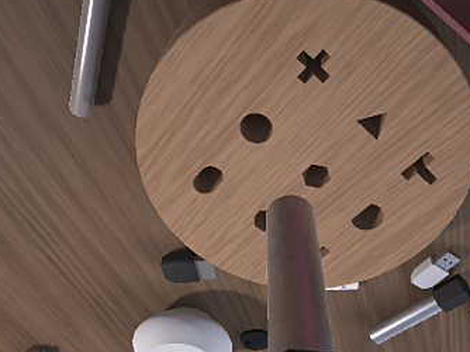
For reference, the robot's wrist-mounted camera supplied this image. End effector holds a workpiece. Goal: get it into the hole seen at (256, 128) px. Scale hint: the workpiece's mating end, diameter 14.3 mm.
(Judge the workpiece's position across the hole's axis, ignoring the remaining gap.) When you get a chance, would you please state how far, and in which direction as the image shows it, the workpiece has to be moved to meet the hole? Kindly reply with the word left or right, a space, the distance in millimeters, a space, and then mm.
left 14.1 mm
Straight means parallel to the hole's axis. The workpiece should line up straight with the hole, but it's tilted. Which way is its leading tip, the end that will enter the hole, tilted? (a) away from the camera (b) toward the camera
a
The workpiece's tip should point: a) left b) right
b
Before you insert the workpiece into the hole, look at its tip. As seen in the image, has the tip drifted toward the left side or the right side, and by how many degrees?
The left side, 3 degrees
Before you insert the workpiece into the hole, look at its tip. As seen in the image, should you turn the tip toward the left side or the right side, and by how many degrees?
The right side, 3 degrees
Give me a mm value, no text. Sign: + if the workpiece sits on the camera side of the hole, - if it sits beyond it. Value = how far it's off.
20.2
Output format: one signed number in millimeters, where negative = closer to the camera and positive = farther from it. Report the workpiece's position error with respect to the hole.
-20.2
